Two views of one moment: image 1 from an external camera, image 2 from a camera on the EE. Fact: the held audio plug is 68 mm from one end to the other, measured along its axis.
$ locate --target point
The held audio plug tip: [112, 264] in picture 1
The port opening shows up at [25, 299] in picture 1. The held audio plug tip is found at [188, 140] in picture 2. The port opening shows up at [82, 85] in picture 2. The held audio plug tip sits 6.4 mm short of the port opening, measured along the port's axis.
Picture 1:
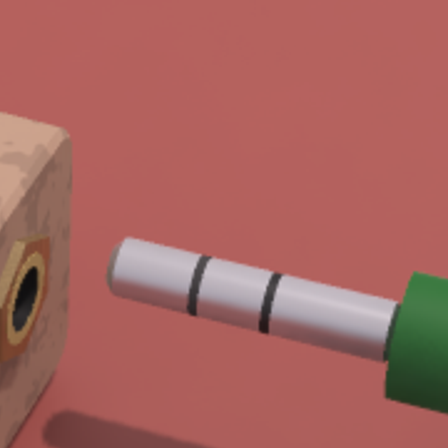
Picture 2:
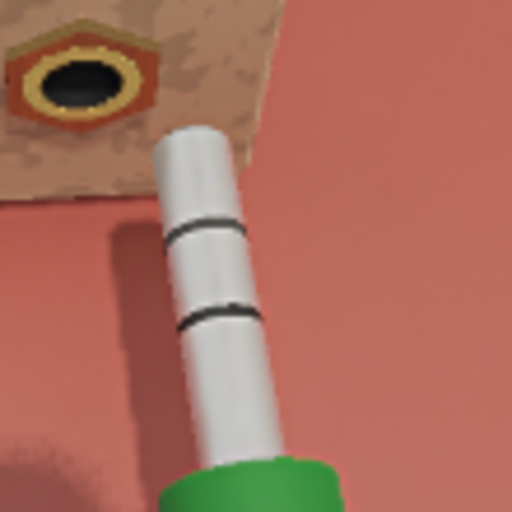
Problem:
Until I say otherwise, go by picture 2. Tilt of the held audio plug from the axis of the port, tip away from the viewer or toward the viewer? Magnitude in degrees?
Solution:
Toward, 0.5°
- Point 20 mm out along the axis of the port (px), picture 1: [211, 352]
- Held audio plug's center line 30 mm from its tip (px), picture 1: [400, 334]
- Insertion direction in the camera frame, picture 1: [-0.89, -0.23, 0.39]
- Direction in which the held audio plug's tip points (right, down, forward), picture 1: [-0.91, -0.21, 0.36]
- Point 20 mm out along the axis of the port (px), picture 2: [98, 298]
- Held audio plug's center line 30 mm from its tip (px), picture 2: [247, 489]
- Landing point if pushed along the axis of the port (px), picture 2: [181, 75]
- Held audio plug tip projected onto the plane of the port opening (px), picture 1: [56, 248]
